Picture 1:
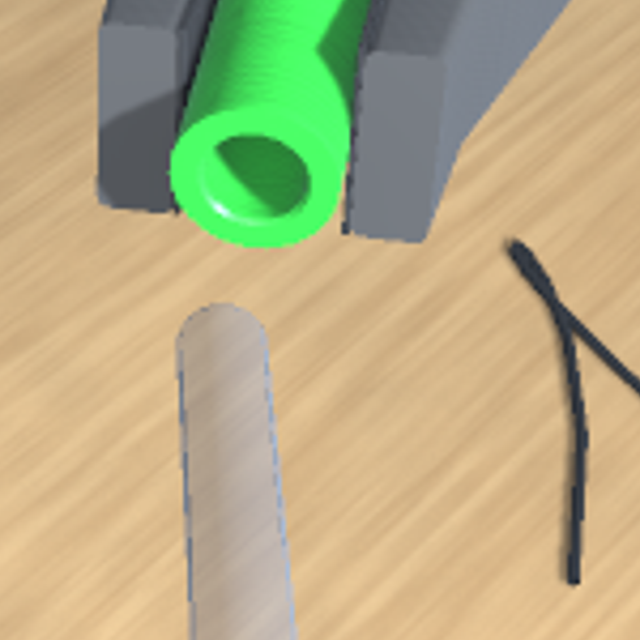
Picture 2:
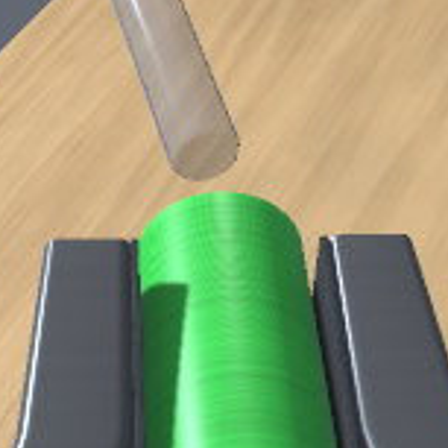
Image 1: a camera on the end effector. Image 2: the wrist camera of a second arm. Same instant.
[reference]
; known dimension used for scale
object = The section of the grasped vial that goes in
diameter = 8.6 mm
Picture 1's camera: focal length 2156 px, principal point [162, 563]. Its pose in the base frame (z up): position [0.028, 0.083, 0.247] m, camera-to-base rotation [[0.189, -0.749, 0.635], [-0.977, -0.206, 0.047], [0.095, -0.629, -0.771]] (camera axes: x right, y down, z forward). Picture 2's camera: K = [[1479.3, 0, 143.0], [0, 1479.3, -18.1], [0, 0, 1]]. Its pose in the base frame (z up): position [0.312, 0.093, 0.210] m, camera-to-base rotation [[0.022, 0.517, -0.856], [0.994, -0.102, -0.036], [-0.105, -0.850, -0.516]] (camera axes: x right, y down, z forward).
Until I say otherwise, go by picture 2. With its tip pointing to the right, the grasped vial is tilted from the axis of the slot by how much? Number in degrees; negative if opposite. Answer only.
11

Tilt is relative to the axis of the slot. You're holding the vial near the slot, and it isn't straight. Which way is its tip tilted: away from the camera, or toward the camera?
away

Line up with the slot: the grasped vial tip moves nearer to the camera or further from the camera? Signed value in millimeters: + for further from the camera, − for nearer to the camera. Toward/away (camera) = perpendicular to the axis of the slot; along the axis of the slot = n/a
-3

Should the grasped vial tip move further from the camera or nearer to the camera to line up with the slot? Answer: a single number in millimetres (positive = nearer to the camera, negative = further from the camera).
3

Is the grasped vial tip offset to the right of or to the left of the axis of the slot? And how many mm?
0 mm

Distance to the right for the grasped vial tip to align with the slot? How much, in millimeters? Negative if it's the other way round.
0
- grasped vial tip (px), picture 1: [221, 337]
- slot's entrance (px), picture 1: [254, 180]
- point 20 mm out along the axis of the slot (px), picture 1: [220, 312]
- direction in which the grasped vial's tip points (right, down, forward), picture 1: [-0.02, -0.67, 0.74]
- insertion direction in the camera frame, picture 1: [0.19, -0.73, 0.65]
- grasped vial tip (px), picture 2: [206, 157]
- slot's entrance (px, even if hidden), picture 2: [219, 255]
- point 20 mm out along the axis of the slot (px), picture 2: [207, 134]
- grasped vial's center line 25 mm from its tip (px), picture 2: [155, 21]
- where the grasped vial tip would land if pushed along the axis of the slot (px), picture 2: [217, 278]
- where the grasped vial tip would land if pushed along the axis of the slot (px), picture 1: [254, 206]

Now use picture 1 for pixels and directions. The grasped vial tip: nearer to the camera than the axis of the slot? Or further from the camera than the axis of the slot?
further
